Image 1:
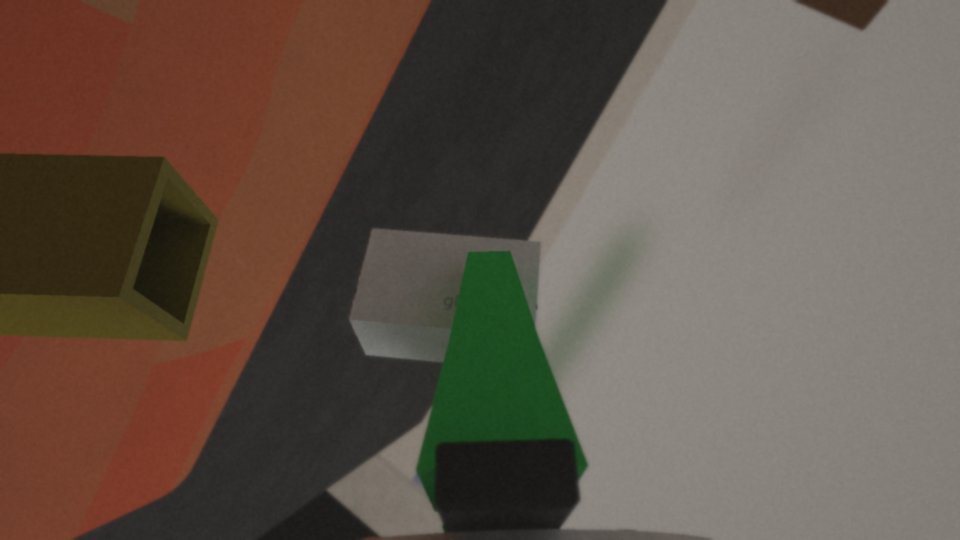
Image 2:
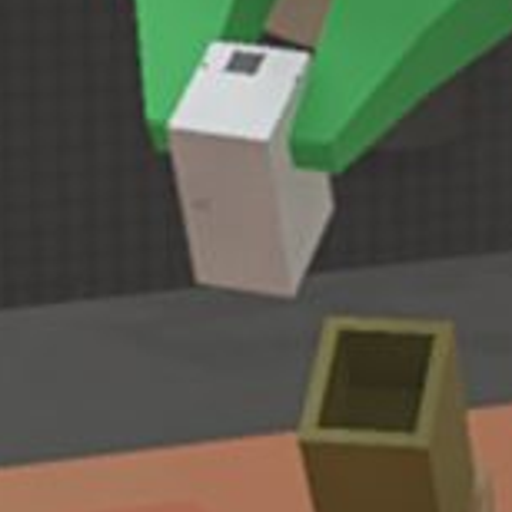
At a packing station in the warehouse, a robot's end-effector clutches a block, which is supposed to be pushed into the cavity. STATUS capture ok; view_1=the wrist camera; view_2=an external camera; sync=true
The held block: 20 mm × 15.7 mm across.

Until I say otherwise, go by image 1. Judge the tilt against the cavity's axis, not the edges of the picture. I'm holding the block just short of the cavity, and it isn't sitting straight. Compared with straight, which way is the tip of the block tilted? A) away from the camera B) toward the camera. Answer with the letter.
A

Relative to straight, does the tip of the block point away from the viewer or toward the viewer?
away

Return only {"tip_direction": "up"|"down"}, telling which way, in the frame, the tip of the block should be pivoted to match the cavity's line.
{"tip_direction": "down"}

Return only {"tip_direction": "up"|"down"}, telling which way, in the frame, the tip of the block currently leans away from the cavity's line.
{"tip_direction": "up"}

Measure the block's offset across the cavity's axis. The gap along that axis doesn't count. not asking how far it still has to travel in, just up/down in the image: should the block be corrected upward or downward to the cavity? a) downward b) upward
b

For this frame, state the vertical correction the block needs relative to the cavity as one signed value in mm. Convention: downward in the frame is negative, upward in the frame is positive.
+6.4 mm

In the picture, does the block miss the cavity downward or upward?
It misses downward in the picture.

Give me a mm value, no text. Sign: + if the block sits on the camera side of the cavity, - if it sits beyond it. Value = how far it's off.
-12.6
